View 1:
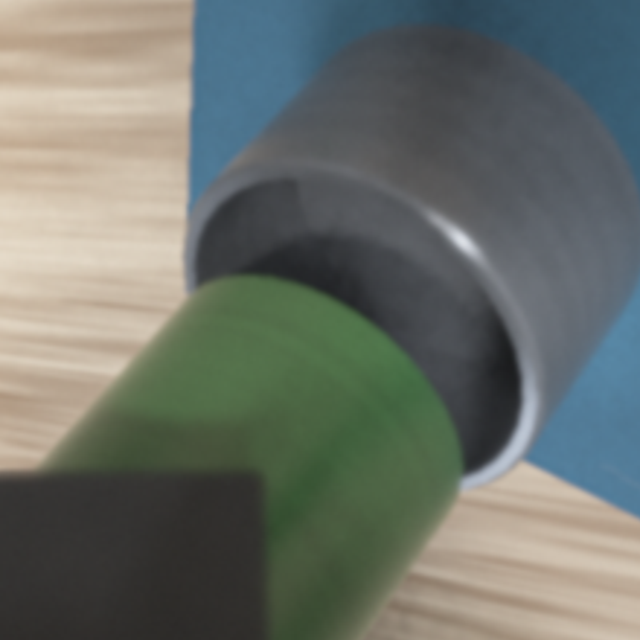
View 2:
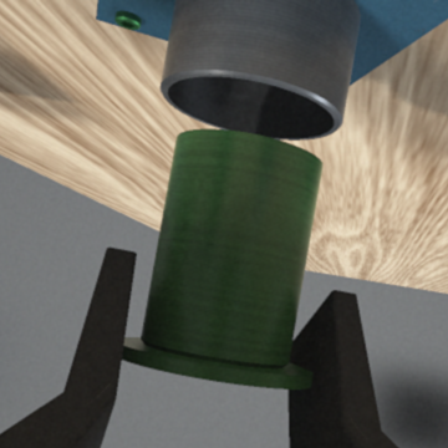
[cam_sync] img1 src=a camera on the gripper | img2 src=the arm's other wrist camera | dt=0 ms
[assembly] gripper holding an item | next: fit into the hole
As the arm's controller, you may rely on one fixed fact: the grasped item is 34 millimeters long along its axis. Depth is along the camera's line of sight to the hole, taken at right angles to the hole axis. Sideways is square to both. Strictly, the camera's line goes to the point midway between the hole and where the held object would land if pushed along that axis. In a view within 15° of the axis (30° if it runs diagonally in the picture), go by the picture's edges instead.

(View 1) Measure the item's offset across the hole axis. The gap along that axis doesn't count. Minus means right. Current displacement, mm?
-1.0 mm
